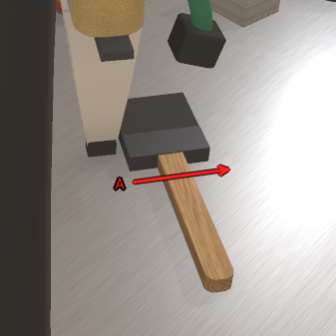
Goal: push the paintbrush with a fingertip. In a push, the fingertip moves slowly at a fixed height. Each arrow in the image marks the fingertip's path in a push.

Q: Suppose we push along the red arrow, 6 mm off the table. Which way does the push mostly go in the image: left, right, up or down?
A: right

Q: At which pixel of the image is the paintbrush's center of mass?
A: [169, 159]

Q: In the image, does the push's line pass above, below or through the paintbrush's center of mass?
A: Below it

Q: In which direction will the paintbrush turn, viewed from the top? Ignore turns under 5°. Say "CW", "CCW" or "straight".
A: CCW
